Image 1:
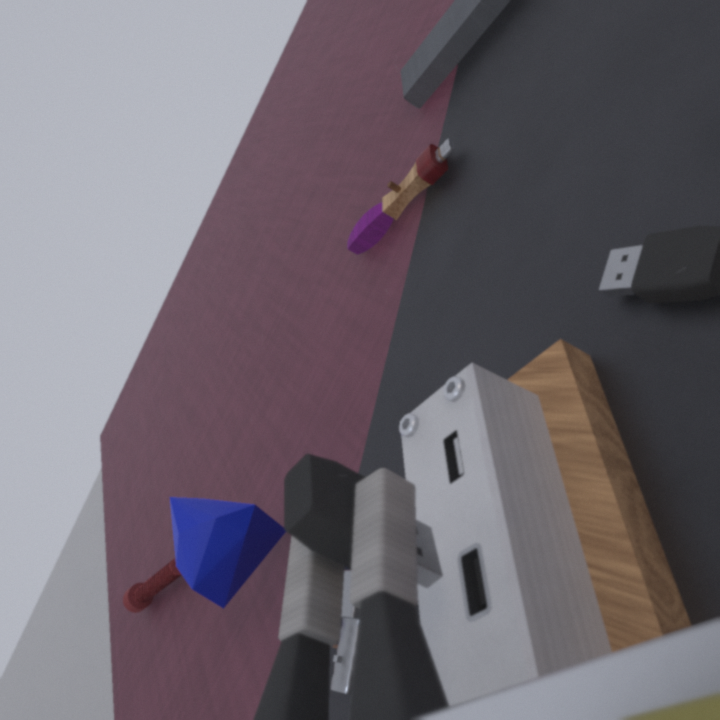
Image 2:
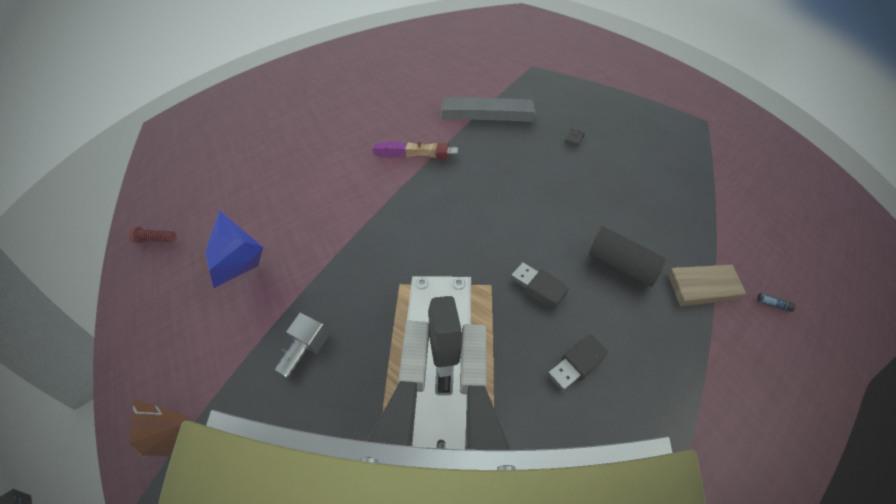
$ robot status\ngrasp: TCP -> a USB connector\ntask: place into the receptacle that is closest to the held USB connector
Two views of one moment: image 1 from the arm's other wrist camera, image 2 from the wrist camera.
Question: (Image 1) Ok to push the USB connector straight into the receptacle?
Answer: No. Swing the USB connector's rear end 7° toward the bottom of the picture, pivoting on its tip. Turn it 12° clockwise, as seen from its rear end. Move the USB connector 2 mm toward the bottom of the picture and 1 mm to the near side. Then slide it straight in.

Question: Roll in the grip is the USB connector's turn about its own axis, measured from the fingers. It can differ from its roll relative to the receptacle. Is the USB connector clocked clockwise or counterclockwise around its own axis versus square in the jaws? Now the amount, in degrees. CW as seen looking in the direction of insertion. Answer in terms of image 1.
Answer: counterclockwise, 12°

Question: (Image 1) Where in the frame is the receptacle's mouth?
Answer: (473, 581)

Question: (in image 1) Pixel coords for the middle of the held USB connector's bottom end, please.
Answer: (429, 557)

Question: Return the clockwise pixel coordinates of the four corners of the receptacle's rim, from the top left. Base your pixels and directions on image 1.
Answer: (460, 556), (477, 546), (488, 608), (469, 617)

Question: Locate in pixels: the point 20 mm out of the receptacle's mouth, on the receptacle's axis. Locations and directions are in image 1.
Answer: (395, 558)

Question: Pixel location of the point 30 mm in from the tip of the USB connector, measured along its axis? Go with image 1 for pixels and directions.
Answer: (307, 495)

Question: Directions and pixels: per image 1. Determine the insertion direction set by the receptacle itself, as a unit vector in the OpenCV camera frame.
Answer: [0.81, 0.37, 0.45]

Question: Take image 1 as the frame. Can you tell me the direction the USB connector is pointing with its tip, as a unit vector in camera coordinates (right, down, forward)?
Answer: [0.76, 0.49, 0.43]

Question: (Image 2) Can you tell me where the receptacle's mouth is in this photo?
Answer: (444, 378)

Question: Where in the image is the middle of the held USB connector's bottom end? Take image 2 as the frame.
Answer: (442, 362)

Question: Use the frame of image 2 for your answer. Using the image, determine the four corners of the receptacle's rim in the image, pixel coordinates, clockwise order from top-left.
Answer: (439, 364), (451, 364), (450, 393), (437, 392)

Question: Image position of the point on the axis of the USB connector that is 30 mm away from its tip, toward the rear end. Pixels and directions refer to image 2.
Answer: (445, 318)

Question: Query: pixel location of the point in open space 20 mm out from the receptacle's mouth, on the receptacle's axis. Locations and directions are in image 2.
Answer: (441, 359)

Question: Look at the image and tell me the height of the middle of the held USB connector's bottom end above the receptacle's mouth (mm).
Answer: 11 mm

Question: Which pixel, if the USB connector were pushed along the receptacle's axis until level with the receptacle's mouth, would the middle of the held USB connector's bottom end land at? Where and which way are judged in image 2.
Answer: (444, 372)

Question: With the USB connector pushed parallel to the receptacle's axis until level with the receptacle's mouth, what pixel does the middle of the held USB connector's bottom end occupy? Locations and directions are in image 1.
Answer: (471, 569)
